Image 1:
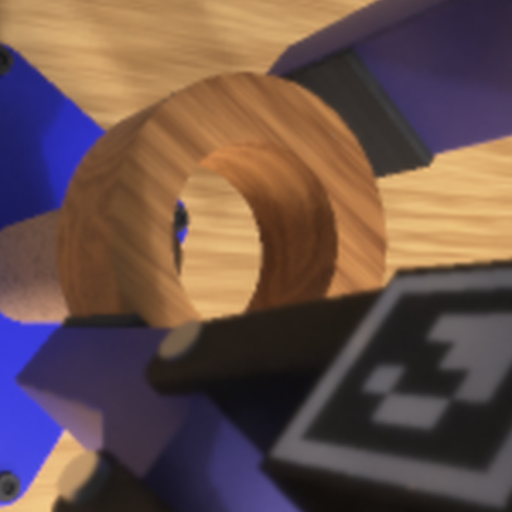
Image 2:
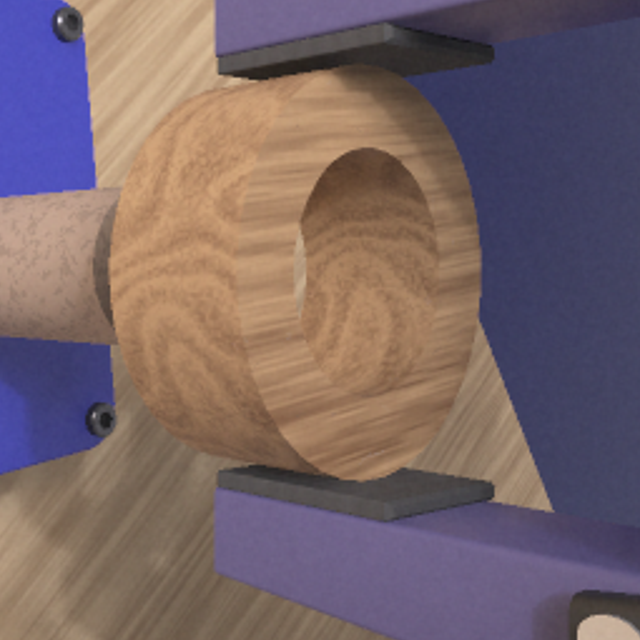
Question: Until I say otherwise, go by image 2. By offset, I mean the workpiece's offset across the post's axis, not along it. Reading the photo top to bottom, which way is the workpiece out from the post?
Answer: Toward the bottom

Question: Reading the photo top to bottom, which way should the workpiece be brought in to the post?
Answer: Toward the top

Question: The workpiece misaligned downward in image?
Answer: Yes

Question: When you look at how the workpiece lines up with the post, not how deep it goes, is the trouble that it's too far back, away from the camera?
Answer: No

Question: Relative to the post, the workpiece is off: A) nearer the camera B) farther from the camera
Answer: A

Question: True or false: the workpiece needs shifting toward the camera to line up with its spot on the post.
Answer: False
